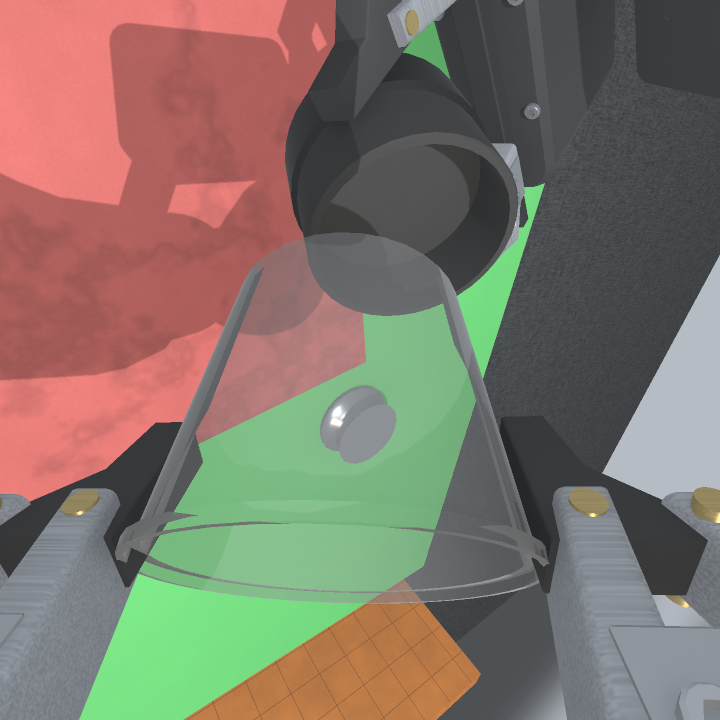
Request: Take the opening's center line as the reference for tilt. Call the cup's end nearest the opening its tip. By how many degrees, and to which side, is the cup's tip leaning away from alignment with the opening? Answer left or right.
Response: 13 degrees, right

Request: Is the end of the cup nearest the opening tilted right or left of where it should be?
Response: right

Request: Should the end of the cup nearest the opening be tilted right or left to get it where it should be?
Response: left

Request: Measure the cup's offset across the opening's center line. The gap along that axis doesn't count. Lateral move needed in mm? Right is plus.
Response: 20.4 mm

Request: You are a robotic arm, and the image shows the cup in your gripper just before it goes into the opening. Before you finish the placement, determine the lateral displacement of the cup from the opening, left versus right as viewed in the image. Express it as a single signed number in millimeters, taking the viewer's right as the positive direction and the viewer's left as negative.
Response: -20.4 mm
